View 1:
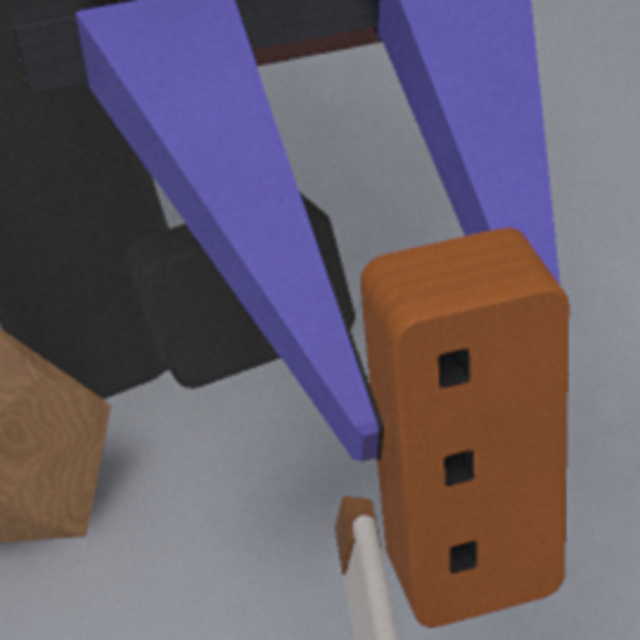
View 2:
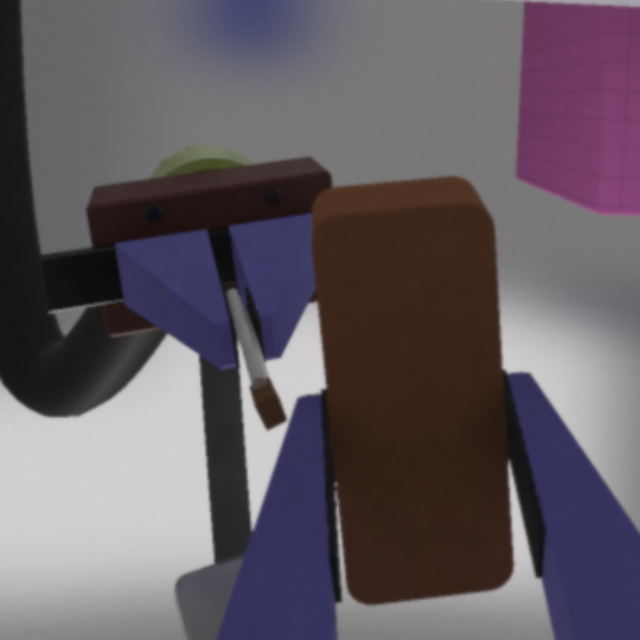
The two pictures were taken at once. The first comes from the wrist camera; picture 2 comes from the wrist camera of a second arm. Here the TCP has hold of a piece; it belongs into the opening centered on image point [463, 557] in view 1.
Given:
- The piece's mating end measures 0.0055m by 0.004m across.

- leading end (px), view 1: (353, 513)
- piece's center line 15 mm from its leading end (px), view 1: (366, 589)
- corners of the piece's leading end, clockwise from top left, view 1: (342, 494), (372, 497), (363, 531), (333, 528)
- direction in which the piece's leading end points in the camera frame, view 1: [-0.14, -0.58, 0.80]
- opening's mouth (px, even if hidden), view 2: (372, 275)
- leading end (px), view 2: (271, 413)
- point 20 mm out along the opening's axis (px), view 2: (366, 236)
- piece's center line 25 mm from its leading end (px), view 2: (256, 367)
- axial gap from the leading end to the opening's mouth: 13 mm
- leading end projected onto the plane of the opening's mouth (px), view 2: (267, 451)
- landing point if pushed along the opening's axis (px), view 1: (325, 450)
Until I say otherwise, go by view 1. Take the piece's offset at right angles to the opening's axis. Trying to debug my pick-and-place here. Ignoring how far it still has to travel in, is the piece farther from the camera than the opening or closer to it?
Closer
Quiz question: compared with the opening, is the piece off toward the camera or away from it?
Toward it
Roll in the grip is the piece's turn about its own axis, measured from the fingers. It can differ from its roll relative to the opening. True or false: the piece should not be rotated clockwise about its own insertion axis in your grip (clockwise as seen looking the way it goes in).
True
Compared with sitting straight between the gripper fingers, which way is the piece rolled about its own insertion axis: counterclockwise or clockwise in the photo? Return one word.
clockwise
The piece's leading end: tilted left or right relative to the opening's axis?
right
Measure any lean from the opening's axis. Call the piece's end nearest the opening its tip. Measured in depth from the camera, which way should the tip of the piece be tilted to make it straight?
Toward the camera
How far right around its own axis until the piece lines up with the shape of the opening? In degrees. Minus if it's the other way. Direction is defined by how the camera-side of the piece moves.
-18.0
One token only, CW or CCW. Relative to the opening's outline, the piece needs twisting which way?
CCW
